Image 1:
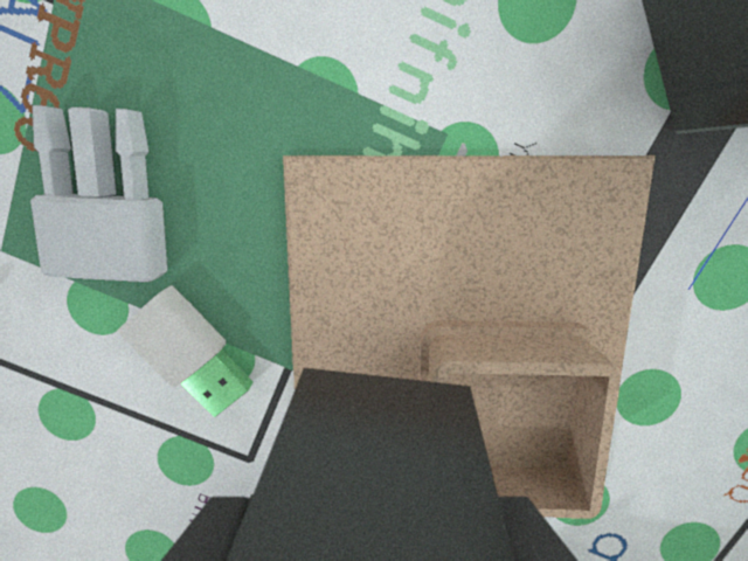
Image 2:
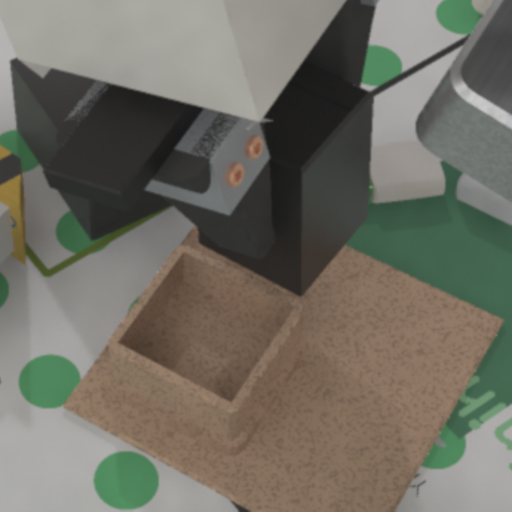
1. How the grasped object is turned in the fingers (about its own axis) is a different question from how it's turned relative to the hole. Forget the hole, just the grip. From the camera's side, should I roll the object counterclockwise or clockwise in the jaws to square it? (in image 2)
counterclockwise

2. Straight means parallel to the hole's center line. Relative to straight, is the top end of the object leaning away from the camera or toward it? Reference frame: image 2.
It leans 3.6 degrees away from the camera.

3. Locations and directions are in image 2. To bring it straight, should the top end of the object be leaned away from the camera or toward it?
Lean it 3.6 degrees toward the camera.

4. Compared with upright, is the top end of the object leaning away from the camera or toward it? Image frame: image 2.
away

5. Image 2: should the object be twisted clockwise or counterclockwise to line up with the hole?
counterclockwise

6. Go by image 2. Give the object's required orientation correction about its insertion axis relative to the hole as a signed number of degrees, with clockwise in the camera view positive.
-5.1°

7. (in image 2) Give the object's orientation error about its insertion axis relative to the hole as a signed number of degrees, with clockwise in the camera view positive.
5.1°

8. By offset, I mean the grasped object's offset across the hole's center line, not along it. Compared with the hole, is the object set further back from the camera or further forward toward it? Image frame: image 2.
Further back

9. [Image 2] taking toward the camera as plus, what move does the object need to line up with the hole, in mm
+24.3 mm

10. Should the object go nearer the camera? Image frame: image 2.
Yes

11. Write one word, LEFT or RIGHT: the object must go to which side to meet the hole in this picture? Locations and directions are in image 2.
LEFT

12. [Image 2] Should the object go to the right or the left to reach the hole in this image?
The left

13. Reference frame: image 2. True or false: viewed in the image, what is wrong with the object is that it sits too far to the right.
True

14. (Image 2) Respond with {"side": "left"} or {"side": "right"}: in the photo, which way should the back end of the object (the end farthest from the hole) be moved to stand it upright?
{"side": "right"}

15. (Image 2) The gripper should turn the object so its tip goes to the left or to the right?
So the tip goes to the left.
